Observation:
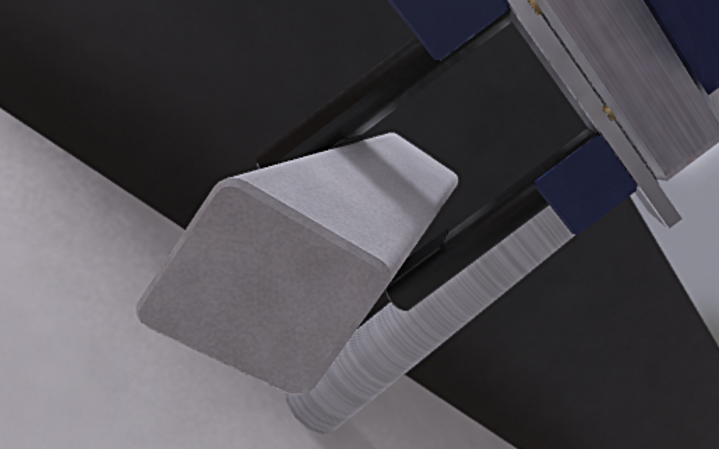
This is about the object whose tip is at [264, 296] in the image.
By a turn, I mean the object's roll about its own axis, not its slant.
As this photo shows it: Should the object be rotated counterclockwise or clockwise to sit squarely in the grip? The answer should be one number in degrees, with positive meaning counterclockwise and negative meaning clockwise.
-17

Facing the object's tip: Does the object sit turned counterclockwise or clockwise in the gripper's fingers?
Counterclockwise

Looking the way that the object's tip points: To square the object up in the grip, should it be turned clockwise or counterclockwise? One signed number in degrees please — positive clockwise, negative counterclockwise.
-17
